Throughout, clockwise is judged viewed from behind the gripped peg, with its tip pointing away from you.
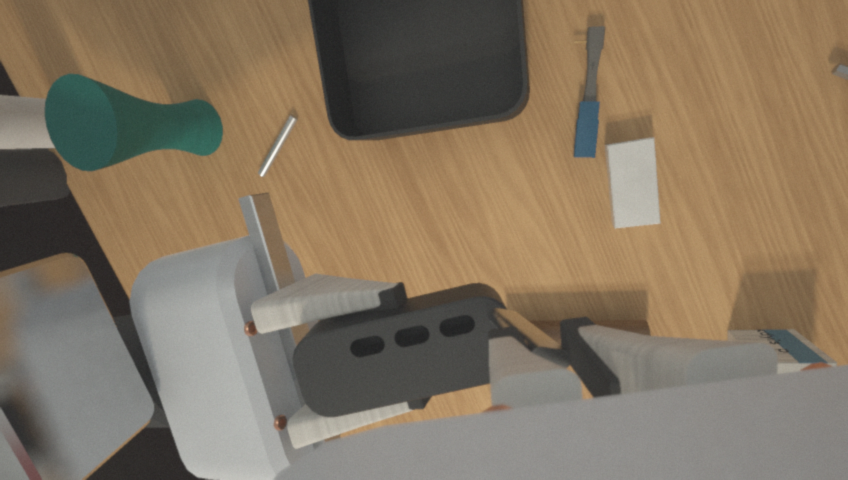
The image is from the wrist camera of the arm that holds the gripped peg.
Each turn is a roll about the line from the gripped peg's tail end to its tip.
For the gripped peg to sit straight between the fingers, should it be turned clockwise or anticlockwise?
anticlockwise

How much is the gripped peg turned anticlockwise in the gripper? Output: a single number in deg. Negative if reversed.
-18.7
